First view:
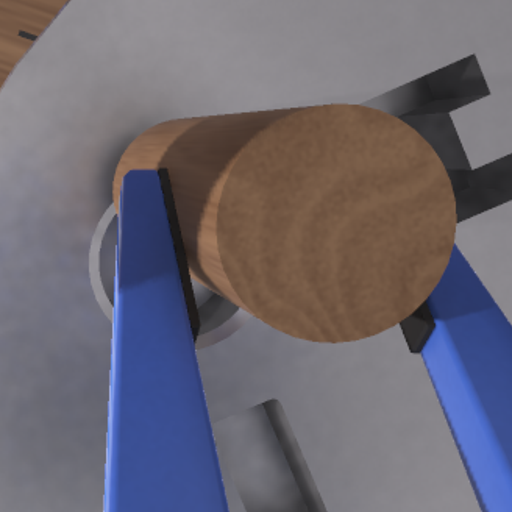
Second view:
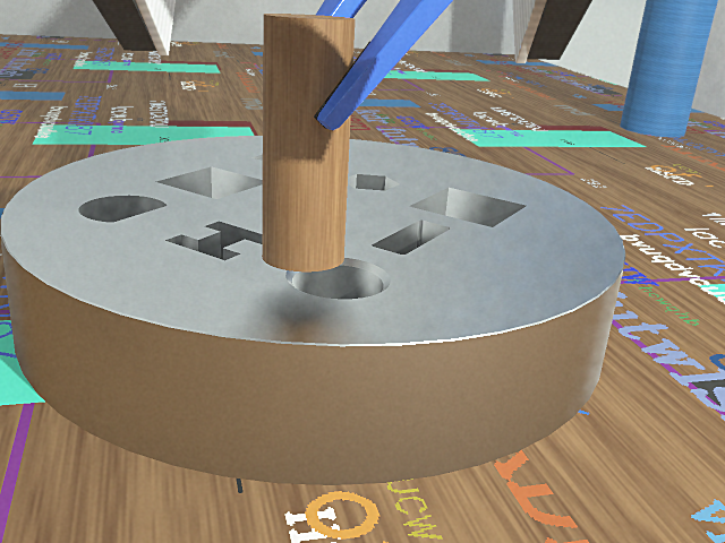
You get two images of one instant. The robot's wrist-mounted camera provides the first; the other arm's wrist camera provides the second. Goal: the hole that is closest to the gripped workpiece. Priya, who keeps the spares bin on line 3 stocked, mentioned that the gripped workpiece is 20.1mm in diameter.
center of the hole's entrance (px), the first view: [179, 262]
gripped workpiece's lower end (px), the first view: [183, 190]
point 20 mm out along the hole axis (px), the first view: [207, 281]
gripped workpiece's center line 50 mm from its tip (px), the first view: [310, 218]
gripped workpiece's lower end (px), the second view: [303, 257]
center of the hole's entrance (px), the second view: [338, 276]
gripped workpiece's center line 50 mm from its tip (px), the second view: [308, 45]
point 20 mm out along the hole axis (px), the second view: [342, 202]
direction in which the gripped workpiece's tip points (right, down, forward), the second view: [-0.05, 0.93, 0.35]
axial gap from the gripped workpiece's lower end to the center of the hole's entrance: 7.7 mm
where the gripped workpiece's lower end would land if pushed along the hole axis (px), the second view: [302, 285]
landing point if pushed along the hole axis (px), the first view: [174, 187]

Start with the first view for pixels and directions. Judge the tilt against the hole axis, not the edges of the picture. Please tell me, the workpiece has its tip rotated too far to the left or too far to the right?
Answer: Too far to the left.

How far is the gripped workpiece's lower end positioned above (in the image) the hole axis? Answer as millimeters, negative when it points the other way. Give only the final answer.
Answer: 11.2
